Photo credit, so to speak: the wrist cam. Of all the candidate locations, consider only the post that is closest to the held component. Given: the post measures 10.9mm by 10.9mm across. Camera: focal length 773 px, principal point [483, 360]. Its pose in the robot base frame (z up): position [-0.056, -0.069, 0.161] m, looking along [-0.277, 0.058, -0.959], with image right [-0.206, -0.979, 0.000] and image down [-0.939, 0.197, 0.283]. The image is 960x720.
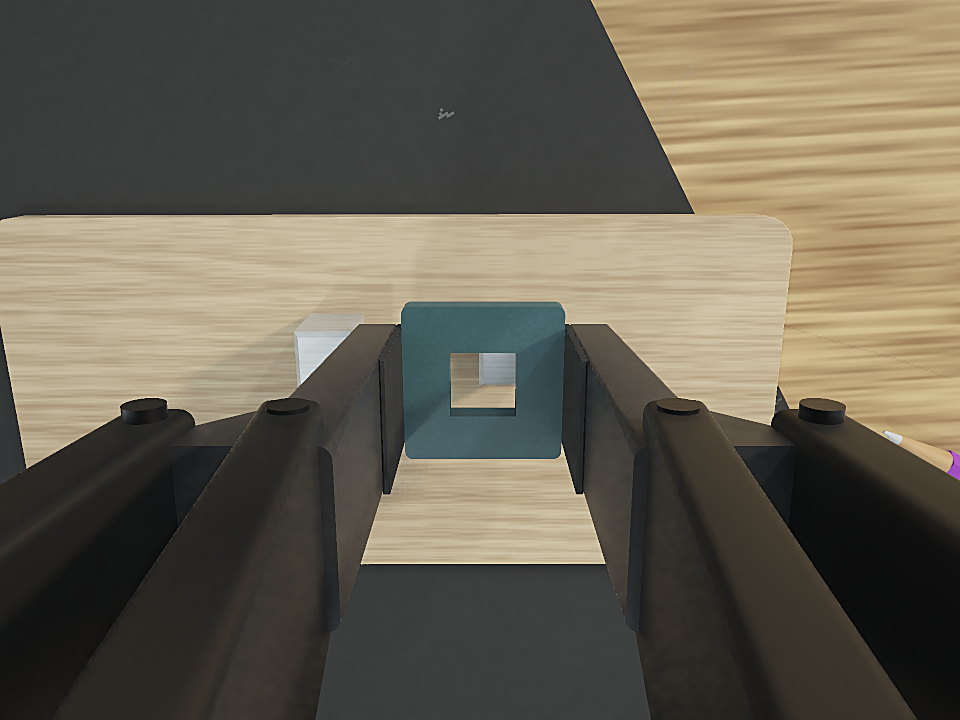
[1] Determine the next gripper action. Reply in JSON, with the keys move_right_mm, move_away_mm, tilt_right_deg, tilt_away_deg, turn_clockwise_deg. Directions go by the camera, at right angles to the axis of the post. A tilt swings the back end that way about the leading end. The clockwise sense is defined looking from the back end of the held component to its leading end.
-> {"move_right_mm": 4.7, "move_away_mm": -1.8, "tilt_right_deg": 0, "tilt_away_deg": 0, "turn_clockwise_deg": 0}
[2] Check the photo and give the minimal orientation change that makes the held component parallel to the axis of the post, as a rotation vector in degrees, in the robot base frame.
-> [0, 0, 0]
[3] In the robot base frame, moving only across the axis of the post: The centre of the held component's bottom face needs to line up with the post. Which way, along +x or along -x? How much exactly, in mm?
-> +x, 1.1 mm
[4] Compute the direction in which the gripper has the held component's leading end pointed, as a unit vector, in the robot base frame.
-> [0.00, 0.00, -1.00]
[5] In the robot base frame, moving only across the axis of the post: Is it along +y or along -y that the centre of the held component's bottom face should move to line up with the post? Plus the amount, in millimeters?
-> -y, 5.0 mm
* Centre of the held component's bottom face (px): [483, 377]
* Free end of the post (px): [507, 360]
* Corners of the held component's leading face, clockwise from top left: [403, 301], [562, 301], [558, 449], [407, 449]
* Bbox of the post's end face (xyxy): [483, 336, 532, 383]
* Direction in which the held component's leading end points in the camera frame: [0.00, -0.28, 0.96]
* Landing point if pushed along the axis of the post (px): [483, 371]
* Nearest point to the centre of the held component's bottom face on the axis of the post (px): [508, 366]
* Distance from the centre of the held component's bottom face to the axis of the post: 5.1 mm
